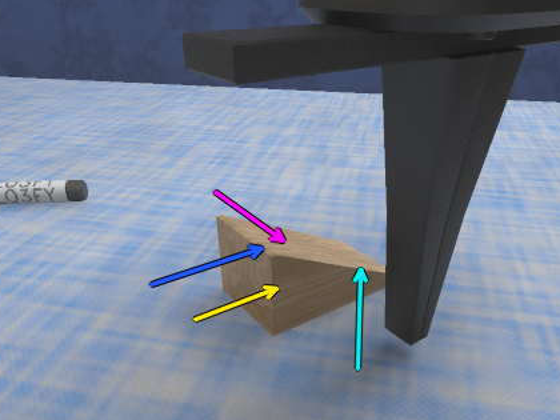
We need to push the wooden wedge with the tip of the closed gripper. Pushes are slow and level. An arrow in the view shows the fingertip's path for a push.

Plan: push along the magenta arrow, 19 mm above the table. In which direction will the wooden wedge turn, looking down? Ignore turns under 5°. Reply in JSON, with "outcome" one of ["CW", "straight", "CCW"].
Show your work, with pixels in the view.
The push goes from [215, 192] to [283, 240].
In the view, it goes mostly right.
The center of mass is at [295, 268]. Projected to the push's height, it's at [295, 248].
The push's line passes through the center of mass.
Pushing right, through the center of mass, slides it with almost no turn.
Answer: {"outcome": "straight"}
